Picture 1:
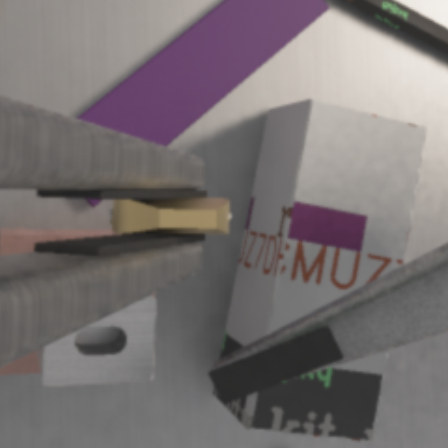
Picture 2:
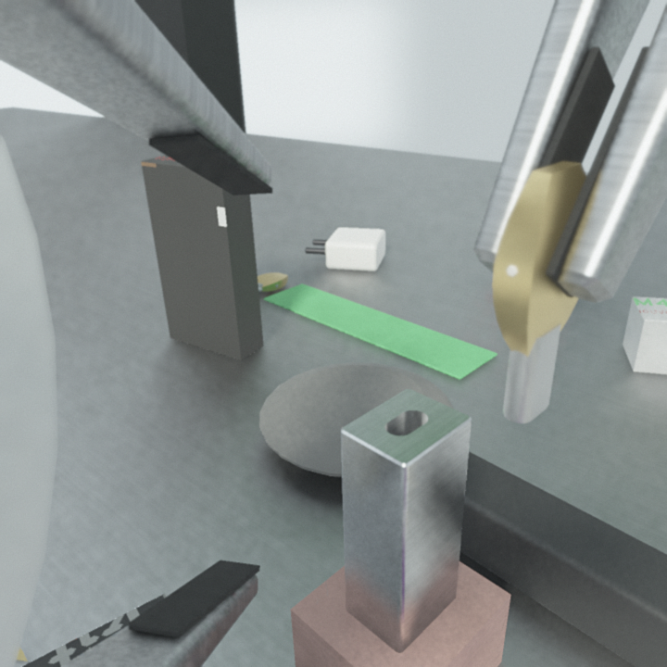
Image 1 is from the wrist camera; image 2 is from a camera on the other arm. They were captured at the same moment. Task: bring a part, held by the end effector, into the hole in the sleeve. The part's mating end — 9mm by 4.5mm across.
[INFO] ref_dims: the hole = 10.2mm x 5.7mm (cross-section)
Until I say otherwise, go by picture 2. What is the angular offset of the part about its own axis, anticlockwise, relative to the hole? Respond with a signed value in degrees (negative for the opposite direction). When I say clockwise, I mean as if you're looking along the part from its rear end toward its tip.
0
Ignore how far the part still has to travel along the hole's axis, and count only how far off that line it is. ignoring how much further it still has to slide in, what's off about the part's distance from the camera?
it's too close
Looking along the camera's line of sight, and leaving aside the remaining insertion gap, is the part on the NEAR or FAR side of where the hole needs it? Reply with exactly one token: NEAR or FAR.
NEAR
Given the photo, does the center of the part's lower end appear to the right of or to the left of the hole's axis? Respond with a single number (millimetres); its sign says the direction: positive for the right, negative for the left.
20.0
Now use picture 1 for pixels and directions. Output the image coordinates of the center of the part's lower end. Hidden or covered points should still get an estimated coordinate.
(144,209)
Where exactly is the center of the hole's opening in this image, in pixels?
(101,340)
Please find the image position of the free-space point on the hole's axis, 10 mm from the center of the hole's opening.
(107,351)
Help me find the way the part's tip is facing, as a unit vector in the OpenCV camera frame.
[-0.34, 0.02, 0.94]
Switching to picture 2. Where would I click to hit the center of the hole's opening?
(406,422)
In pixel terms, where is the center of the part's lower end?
(525,409)
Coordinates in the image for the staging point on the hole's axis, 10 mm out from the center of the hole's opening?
(407,379)
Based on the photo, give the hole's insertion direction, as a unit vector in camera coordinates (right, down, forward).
[0.03, 0.90, 0.44]
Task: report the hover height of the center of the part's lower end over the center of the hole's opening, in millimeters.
17.6 mm
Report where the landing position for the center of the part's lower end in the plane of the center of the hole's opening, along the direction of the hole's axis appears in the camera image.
(514,498)
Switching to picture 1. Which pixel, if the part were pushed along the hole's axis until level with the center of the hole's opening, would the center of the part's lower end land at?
(130,205)
